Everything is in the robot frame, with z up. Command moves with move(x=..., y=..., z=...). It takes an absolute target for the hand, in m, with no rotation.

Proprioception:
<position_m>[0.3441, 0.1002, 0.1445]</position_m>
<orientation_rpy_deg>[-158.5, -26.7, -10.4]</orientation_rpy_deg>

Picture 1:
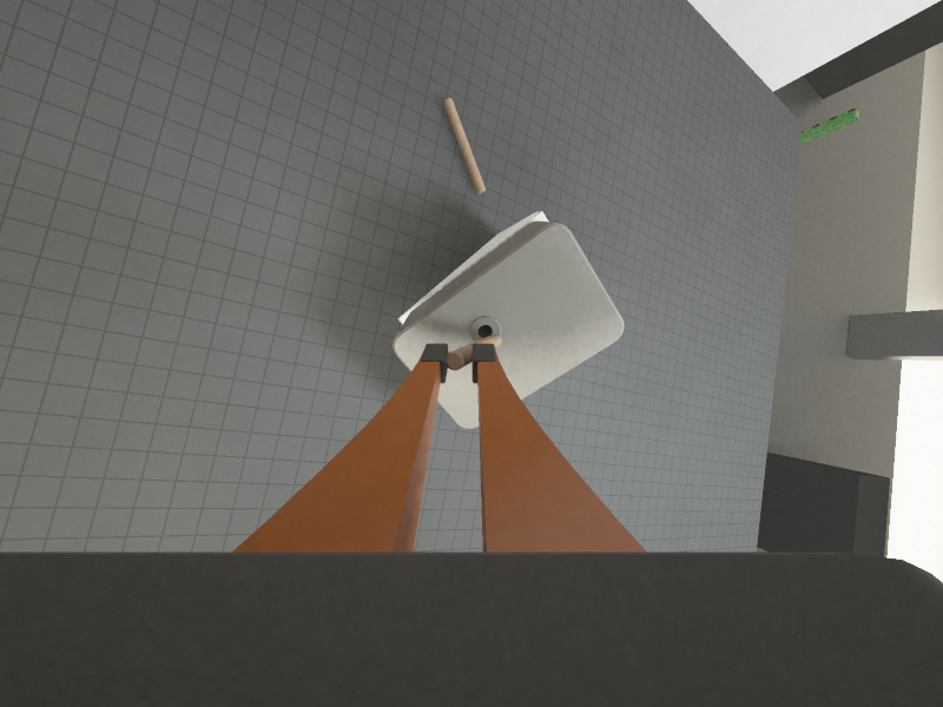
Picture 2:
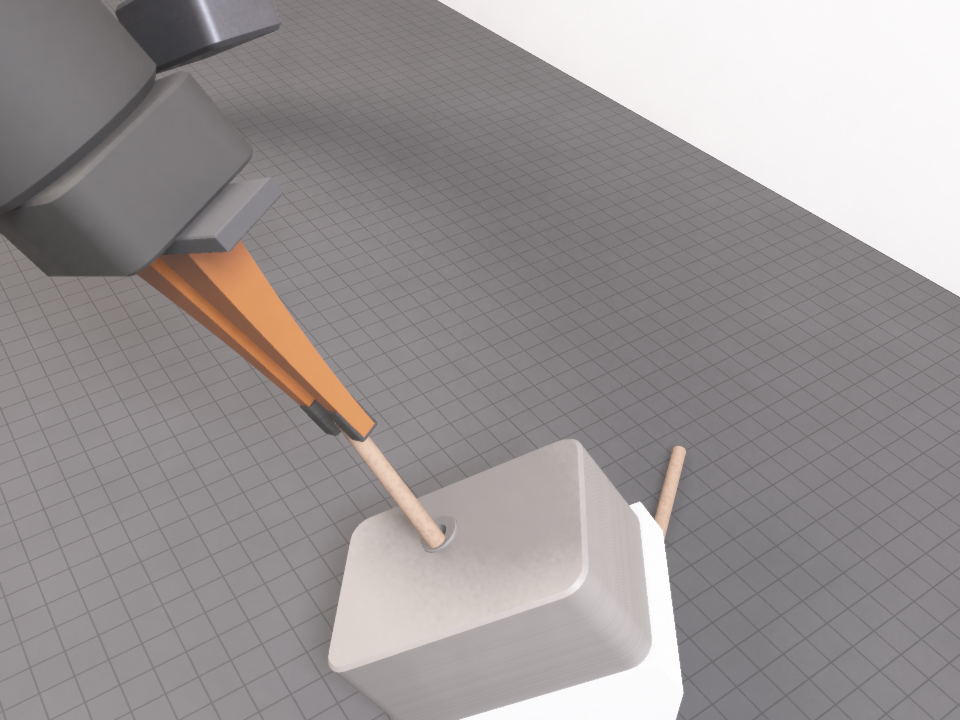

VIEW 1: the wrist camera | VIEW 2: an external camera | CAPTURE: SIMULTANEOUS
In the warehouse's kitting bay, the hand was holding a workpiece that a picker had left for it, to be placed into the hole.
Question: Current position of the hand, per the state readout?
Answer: [0.3441, 0.1002, 0.1445]

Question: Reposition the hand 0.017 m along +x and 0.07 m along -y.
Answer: move(x=0.3611, y=0.0302, z=0.1445)
